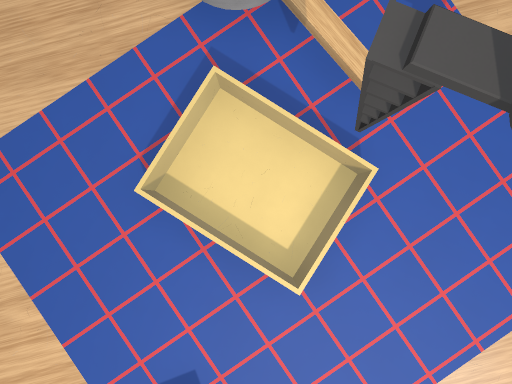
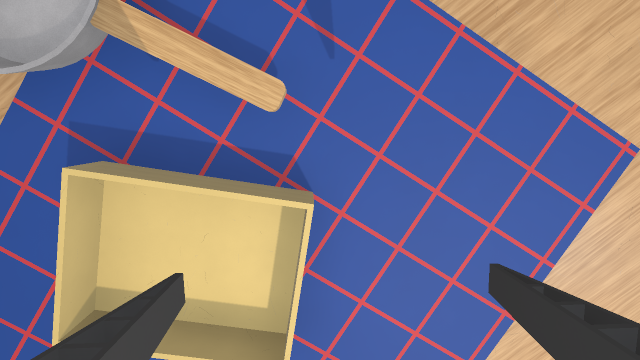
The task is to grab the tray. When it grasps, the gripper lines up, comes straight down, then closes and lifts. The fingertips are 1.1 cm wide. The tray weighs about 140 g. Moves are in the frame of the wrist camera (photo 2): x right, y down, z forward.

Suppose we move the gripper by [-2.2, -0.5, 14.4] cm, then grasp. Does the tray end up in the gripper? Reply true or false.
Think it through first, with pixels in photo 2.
Open fingertips: [226, 224] and [372, 220]
Their height above the table: 1.6 cm
Way in: clear.
The fingers overlap it by 3.0 cm from their tips.
Width at the pads: 0.5 cm
Once gripped, the pads press on it head-on.
Weight: about 140 g
Center of mass: [194, 259], 9.0 cm horizontally from the middle of where it's gripped
The pads can hold that.
Answer: true

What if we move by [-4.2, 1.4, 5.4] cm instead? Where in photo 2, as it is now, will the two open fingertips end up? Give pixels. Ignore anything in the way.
[141, 282] and [358, 275]

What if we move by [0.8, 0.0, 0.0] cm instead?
[206, 287] and [511, 278]

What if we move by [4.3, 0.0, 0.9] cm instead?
[306, 280] and [588, 271]

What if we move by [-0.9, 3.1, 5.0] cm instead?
[204, 321] and [425, 313]
